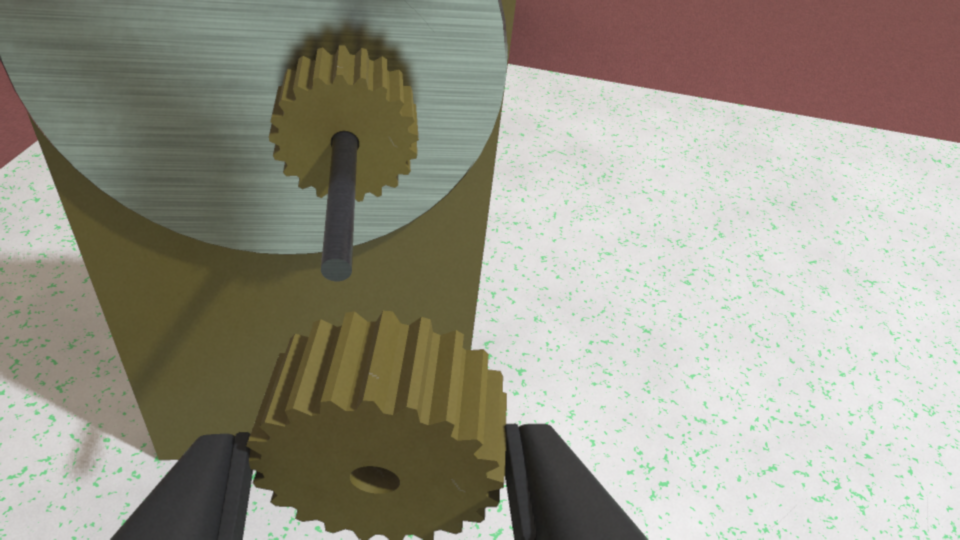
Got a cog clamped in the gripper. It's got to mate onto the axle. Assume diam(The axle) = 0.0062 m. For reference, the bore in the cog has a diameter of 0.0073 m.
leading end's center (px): (391, 392)
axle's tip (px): (336, 270)
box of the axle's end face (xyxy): [320, 258, 351, 281]
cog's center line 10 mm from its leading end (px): (381, 445)
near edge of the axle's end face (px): (336, 258)
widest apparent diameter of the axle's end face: 31 px
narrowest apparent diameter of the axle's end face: 23 px
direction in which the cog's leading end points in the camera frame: [0.06, -0.67, 0.74]
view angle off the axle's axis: 42.4 degrees
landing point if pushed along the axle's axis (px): (389, 246)
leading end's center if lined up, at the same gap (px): (326, 417)
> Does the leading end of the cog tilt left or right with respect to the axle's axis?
right
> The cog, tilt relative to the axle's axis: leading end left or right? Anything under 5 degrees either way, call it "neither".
right
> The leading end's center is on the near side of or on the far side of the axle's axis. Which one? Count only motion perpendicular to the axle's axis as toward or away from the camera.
near side
